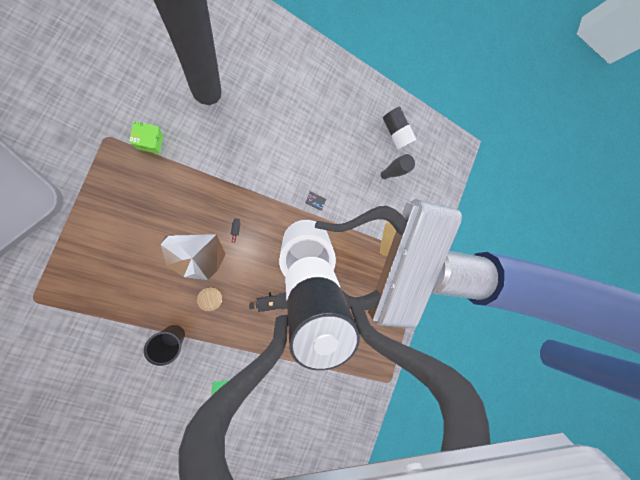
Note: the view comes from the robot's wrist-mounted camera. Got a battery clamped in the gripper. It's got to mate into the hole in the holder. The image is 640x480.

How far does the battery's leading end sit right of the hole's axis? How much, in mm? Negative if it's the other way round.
1

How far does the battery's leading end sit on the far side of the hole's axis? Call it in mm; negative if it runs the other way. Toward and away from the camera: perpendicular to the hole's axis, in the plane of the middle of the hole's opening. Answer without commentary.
1

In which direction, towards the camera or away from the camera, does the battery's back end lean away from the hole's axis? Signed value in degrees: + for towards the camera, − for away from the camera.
-2.6

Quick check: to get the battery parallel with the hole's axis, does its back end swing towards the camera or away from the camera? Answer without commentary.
towards
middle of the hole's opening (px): (307, 261)
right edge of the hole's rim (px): (329, 259)
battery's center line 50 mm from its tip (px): (321, 328)
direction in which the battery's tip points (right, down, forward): [-0.15, -0.35, 0.92]
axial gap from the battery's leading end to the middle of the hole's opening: 28 mm
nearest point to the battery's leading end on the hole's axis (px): (309, 278)
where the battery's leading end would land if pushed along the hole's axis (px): (308, 262)
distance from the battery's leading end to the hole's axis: 1 mm
